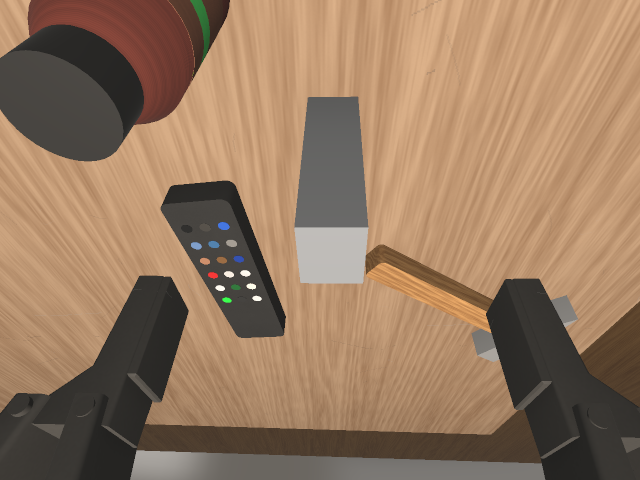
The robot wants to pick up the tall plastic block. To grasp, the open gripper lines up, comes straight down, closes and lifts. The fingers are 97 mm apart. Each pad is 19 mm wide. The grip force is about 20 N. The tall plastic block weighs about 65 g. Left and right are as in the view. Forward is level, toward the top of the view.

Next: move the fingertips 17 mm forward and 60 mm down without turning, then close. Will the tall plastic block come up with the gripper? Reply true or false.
false
